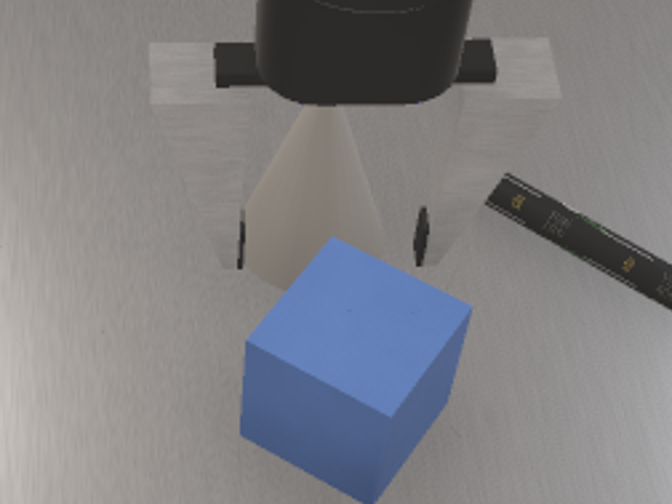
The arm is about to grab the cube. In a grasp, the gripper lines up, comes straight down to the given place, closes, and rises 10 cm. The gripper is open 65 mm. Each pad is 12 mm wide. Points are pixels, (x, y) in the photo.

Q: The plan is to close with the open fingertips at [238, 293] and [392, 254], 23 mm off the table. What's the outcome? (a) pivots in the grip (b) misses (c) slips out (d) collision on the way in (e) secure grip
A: b
